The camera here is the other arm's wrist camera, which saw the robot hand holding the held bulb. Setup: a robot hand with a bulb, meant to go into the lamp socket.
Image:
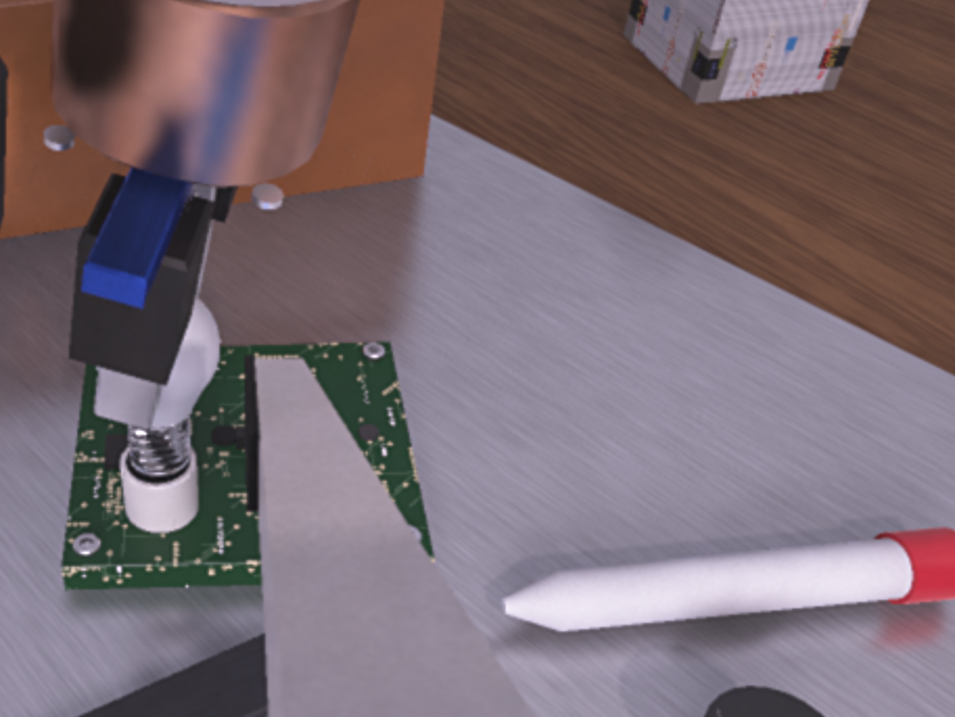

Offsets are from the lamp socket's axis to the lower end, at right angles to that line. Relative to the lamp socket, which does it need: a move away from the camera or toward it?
away

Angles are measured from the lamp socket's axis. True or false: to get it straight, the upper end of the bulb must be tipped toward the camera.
True

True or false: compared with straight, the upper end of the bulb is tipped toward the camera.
False
